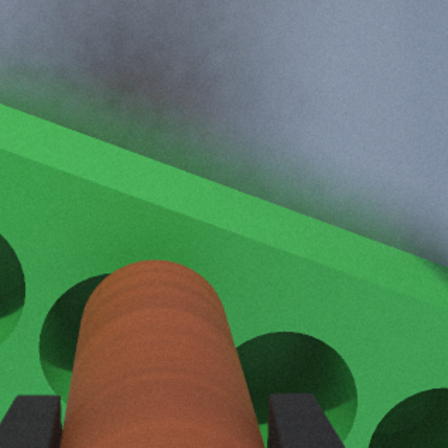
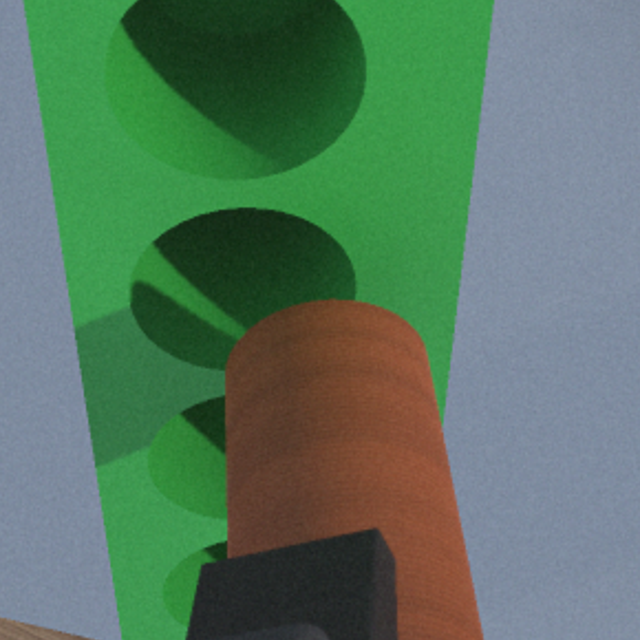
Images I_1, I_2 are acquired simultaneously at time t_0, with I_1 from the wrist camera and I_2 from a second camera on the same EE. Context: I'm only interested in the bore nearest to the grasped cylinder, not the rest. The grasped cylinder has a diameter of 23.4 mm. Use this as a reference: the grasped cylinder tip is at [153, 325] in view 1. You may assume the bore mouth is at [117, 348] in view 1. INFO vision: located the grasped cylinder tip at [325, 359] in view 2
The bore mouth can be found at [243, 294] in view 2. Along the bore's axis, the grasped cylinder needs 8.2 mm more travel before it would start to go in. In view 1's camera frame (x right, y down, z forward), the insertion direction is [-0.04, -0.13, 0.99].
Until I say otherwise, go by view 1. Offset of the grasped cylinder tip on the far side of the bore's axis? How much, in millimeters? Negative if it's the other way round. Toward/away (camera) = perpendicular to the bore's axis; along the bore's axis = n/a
-7.6

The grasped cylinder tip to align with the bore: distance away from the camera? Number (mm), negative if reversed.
7.6
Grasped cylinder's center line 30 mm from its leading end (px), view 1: [159, 428]
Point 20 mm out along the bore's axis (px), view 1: [113, 409]
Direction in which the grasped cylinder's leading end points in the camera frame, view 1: [-0.04, -0.13, 0.99]
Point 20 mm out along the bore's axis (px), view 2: [248, 427]
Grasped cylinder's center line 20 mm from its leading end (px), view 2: [341, 505]
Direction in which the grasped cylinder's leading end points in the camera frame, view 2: [-0.10, -0.60, 0.80]
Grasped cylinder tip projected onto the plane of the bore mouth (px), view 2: [320, 309]
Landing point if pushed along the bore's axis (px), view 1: [152, 305]
